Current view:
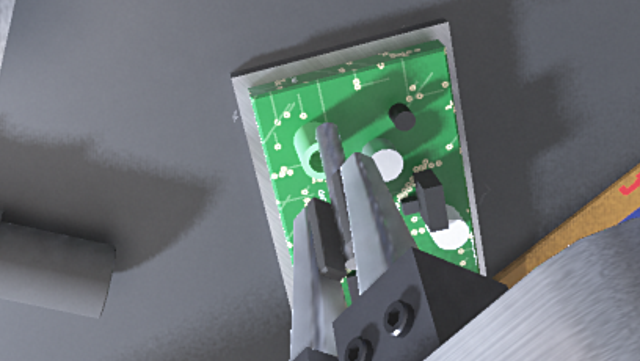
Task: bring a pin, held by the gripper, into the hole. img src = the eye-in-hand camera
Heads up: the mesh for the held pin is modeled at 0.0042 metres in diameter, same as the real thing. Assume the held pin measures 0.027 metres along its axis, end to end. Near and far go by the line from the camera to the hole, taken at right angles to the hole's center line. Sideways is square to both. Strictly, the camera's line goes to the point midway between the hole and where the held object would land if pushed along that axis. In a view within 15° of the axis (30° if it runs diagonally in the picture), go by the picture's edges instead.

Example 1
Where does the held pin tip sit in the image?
(326, 130)
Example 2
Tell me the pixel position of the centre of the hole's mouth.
(322, 160)
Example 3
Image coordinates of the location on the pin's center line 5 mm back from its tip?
(331, 152)
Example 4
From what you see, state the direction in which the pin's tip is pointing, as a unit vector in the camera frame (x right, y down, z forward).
[-0.07, -0.75, 0.66]
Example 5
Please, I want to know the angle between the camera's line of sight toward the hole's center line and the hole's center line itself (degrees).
28
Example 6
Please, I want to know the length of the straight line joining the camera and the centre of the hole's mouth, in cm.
15.4 cm
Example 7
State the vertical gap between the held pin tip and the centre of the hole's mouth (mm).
1.1
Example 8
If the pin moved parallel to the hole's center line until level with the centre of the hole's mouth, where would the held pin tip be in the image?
(325, 127)
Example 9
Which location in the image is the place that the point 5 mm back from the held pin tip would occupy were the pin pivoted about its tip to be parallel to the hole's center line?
(332, 141)
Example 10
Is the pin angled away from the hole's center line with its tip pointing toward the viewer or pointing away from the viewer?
Toward
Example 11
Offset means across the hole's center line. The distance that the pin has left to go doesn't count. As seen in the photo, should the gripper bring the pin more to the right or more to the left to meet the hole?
It should bring it more to the left.
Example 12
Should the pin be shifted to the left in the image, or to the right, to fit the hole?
It should be shifted to the left.
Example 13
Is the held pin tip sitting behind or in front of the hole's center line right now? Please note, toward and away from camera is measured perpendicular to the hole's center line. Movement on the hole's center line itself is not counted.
In front
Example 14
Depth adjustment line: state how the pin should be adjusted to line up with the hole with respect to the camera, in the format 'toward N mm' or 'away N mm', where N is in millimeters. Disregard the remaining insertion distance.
away 5.9 mm
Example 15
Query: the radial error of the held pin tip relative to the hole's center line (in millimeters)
6.6
